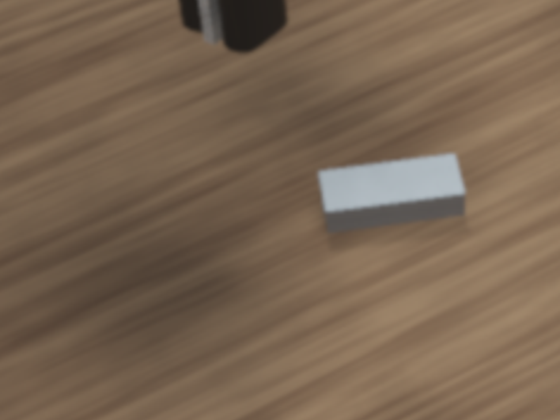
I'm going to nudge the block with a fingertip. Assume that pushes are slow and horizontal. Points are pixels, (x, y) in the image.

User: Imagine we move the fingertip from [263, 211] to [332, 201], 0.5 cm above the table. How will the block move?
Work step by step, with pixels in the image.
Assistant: In the image, it goes mostly right.
The center of mass is at [391, 193].
The push's line passes through the center of mass.
Pushing right, through the center of mass, slides it with almost no turn.
Answer: It slides along with almost no turn.
